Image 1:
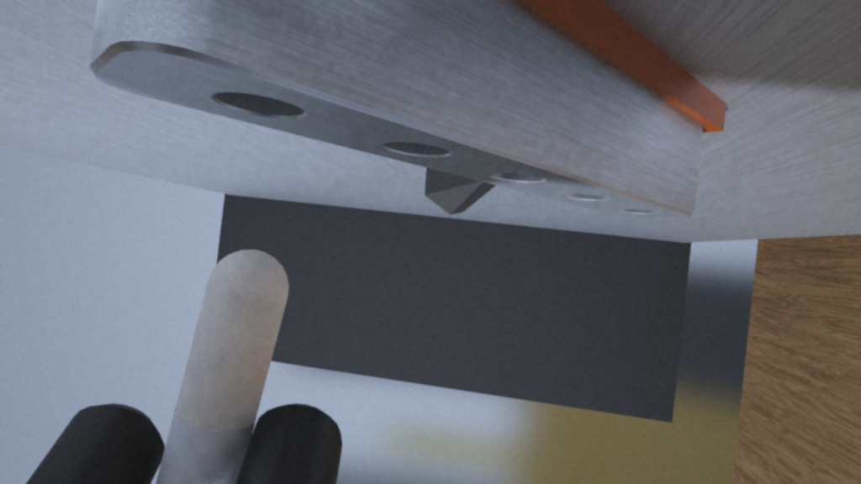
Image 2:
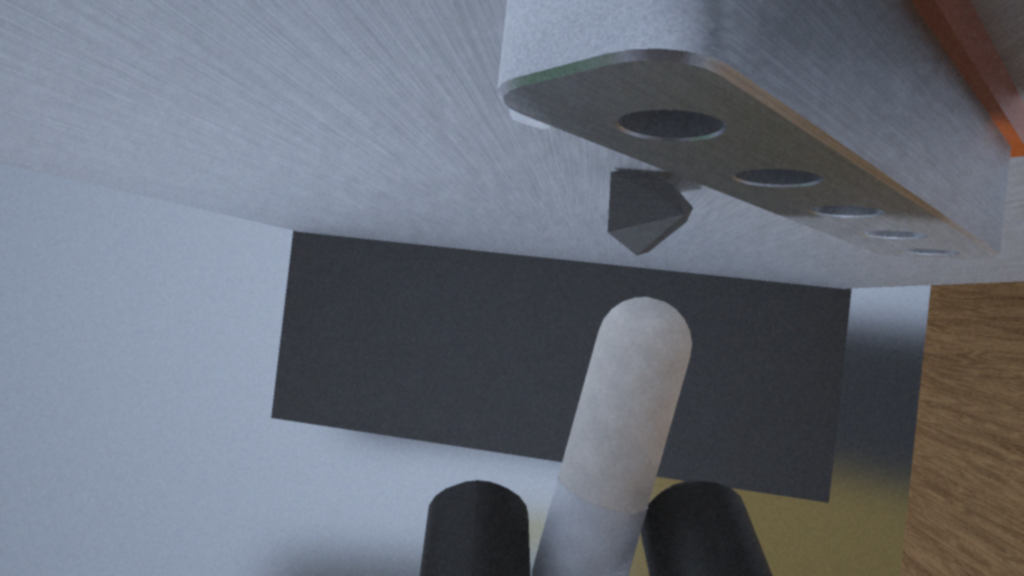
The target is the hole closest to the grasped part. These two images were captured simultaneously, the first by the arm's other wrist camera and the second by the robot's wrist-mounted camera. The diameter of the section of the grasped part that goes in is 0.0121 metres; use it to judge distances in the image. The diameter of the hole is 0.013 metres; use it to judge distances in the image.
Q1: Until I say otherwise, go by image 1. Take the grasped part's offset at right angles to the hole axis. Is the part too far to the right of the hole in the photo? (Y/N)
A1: Y

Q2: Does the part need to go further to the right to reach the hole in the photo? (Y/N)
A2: N

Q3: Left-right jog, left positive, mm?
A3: 2 mm

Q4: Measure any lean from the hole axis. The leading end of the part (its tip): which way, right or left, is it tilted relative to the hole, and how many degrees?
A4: Right, 7°

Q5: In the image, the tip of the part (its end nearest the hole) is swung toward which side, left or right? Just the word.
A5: right

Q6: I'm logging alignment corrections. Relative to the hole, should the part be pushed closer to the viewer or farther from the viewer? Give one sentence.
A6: It should be pushed closer to the viewer.

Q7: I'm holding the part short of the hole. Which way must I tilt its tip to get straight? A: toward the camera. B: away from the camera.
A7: B
